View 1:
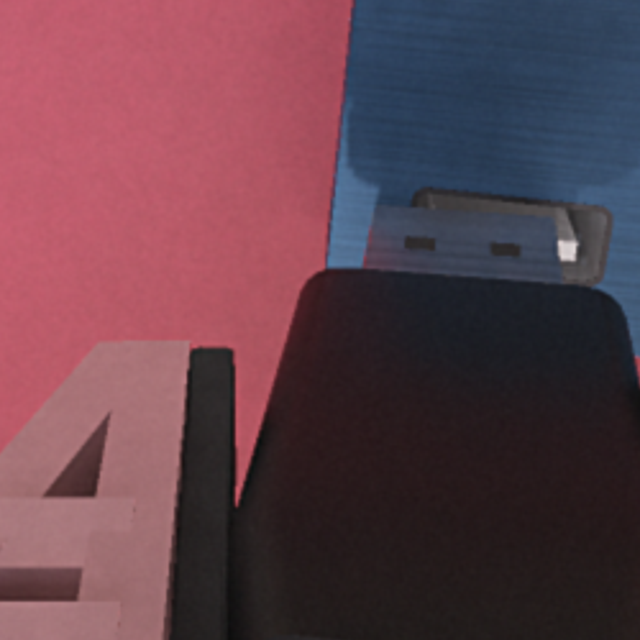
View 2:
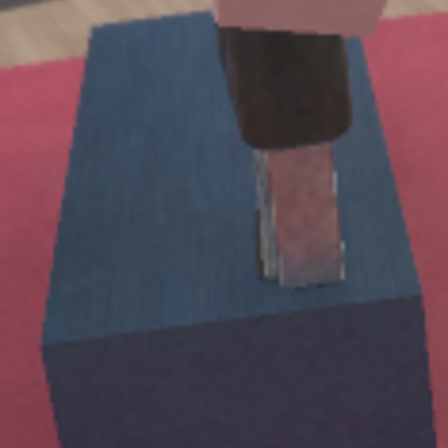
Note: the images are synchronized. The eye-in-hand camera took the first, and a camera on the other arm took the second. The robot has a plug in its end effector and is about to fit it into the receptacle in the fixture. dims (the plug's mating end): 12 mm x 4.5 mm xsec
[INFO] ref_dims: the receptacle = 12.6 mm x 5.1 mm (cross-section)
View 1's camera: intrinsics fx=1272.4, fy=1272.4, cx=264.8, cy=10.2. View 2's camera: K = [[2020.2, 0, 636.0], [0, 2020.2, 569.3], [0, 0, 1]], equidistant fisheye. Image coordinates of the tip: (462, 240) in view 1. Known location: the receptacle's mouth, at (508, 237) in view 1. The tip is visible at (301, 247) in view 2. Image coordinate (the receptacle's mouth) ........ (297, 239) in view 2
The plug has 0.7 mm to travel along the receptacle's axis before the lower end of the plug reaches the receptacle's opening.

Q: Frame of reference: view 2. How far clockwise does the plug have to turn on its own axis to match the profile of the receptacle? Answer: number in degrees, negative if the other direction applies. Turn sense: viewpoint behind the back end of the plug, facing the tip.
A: 4.8
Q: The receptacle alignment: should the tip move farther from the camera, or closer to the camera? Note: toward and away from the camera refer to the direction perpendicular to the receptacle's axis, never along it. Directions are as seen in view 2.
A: farther
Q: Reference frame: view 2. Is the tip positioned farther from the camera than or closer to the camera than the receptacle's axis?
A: closer
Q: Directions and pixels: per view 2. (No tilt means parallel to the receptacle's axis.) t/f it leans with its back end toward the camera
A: true
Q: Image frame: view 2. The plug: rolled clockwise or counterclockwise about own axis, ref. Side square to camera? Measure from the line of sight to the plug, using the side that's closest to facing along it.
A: counterclockwise
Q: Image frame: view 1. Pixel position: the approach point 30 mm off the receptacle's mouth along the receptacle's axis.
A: (579, 532)
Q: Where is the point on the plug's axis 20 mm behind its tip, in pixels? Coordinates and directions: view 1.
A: (455, 405)
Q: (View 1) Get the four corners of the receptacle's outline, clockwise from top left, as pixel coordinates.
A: (419, 192), (608, 212), (596, 281), (410, 261)
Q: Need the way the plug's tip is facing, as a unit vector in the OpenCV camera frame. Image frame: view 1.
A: [0.17, -0.26, 0.95]
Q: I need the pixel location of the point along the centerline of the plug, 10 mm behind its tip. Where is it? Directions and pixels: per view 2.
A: (287, 119)
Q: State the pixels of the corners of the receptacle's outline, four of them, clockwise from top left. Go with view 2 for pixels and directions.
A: (259, 210), (327, 201), (337, 270), (264, 279)
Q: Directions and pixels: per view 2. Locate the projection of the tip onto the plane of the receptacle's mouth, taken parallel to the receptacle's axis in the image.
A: (302, 255)
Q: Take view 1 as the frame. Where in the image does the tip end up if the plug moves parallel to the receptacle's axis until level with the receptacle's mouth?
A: (461, 235)
